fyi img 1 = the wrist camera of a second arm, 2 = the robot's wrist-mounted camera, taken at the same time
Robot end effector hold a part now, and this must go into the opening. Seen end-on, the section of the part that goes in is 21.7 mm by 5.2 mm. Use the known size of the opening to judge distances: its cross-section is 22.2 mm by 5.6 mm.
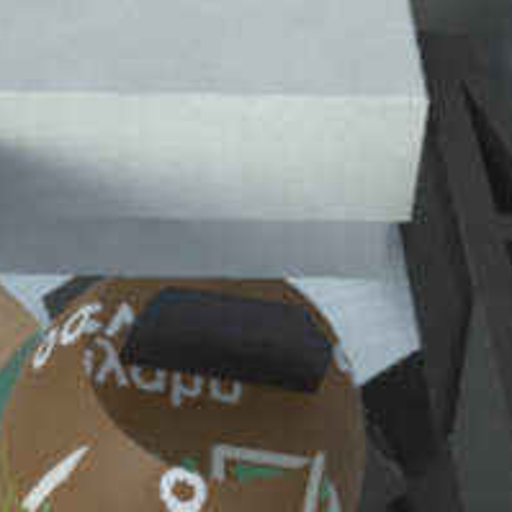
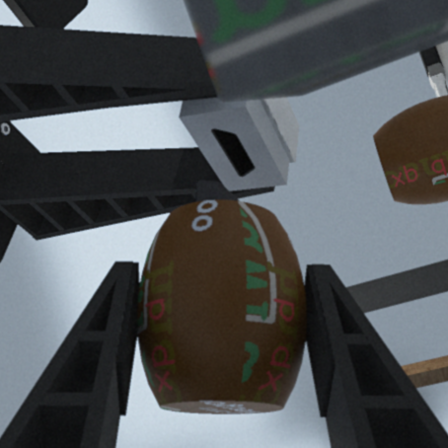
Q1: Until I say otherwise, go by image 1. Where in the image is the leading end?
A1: (235, 314)
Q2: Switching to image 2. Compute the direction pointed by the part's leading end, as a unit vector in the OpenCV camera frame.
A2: [0.01, -0.93, 0.38]
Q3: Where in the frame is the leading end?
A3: (222, 194)
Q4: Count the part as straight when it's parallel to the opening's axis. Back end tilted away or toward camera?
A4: away
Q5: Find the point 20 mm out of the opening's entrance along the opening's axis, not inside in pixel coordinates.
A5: (226, 212)
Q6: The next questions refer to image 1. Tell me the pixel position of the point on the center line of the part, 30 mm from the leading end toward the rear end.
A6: (175, 467)
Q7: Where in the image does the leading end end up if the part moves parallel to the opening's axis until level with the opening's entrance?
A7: (243, 193)
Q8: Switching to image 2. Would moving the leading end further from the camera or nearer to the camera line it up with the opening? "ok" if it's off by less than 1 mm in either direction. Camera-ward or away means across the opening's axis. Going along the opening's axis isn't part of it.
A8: further
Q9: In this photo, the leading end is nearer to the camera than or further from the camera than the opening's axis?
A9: nearer
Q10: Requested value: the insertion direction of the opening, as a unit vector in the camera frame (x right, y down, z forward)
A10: [0.14, -0.85, 0.51]
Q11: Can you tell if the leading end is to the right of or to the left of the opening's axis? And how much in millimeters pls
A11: left, 2 mm
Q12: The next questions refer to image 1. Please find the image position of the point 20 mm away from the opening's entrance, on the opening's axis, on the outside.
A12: (180, 334)
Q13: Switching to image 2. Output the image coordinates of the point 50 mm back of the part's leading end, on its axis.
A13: (221, 390)
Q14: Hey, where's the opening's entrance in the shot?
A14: (235, 152)
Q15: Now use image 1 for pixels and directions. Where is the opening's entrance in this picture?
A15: (185, 200)
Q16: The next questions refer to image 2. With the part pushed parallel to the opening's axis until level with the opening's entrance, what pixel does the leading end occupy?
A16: (231, 140)
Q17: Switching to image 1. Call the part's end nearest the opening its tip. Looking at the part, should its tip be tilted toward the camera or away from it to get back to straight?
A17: away
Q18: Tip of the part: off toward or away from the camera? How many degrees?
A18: Toward, 3°
